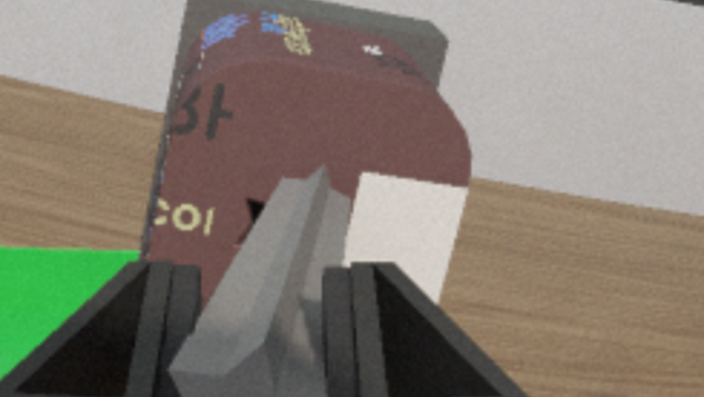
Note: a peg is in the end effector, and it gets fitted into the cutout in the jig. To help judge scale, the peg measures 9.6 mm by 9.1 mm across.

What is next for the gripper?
Tilt the peg's tail end 6° right and 12° farther from the camera, pivoting on its tip. Twist it 12° clockwise, as seen from its tail end. Move the peg 5.7 mm left and 3.7 mm farther from the camera. Then push it straight in.
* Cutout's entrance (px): (275, 228)
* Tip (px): (313, 199)
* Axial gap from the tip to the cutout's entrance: 1.3 mm
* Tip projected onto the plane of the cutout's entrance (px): (312, 196)
